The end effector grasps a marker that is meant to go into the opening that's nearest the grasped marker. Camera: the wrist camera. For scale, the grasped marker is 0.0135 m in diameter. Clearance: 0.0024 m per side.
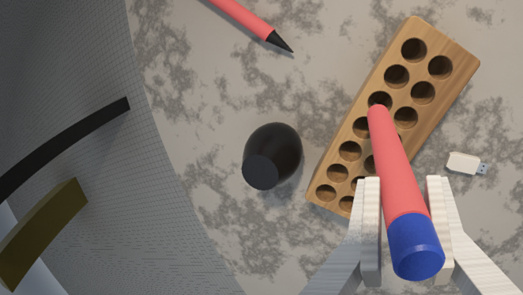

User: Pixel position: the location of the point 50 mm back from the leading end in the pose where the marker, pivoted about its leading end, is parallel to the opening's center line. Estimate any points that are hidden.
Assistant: (374, 128)

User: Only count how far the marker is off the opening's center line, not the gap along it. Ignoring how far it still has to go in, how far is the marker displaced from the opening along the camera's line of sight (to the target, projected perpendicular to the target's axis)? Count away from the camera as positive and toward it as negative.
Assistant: -3.3 mm

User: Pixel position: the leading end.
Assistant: (374, 103)

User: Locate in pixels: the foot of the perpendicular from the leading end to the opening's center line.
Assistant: (380, 108)

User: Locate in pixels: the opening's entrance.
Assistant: (380, 103)

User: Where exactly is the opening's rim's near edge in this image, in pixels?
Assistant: (380, 91)

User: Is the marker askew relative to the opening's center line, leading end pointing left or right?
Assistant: left

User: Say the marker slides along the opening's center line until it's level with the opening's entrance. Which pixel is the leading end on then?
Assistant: (374, 99)

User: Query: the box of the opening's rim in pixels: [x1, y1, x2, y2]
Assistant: [367, 91, 392, 115]

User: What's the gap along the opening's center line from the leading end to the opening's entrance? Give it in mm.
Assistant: Hard to tell at this size: roughly 0 to 19 mm. A closer look would settle it.

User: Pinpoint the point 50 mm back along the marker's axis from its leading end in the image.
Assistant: (381, 128)
